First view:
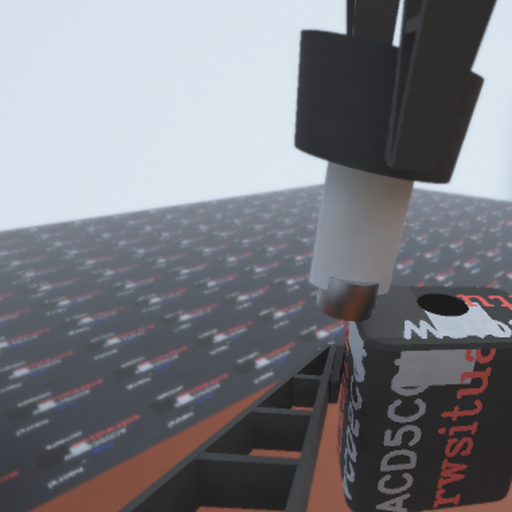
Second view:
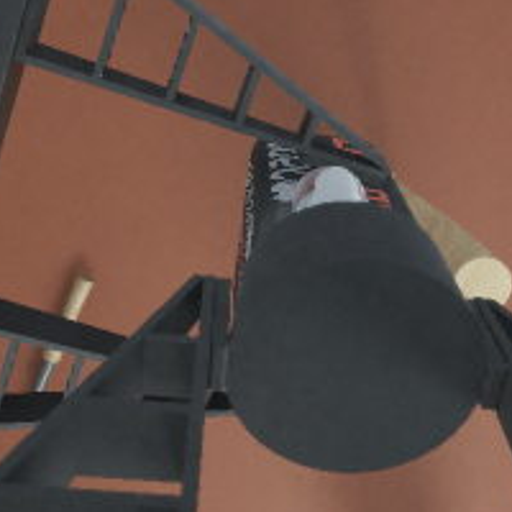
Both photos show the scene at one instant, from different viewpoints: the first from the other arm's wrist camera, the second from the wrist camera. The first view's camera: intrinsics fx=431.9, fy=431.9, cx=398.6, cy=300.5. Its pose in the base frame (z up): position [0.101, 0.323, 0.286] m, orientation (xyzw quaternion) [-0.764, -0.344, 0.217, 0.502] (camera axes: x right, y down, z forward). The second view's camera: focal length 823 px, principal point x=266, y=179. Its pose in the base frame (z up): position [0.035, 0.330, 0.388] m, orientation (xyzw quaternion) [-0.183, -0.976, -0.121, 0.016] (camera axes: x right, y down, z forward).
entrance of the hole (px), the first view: x=442, y=304
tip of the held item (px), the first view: x=345, y=307
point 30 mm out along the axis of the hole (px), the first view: x=463, y=186
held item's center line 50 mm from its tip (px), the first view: x=394, y=59
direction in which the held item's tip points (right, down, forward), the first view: [-0.22, 0.89, 0.39]
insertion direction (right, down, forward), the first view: [-0.12, 0.90, 0.41]
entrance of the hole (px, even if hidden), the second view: x=344, y=323
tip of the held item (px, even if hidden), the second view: x=328, y=198
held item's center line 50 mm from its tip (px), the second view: x=355, y=373
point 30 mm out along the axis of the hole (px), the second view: x=365, y=414
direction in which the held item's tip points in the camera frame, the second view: [0.00, -0.42, 0.91]
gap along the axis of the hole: 2.8 mm
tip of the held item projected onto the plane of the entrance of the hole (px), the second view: x=327, y=192
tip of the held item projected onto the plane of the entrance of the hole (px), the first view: x=344, y=319
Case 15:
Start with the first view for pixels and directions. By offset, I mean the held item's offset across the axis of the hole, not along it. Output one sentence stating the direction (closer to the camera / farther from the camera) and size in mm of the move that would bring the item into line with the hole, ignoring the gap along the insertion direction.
Move it 14.8 mm farther from the camera.
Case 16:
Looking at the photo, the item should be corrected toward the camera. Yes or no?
No
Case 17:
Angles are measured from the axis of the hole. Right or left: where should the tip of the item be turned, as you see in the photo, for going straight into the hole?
right
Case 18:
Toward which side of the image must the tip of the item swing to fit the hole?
Right
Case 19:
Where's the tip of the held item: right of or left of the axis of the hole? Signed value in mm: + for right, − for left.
-23.0
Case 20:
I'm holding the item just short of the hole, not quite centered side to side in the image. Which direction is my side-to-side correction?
Rightward.
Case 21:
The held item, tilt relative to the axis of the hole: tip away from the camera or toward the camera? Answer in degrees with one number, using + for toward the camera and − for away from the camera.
1
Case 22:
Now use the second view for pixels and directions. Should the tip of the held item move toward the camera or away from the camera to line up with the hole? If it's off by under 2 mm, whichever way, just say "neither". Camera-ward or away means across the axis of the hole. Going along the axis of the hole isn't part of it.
away
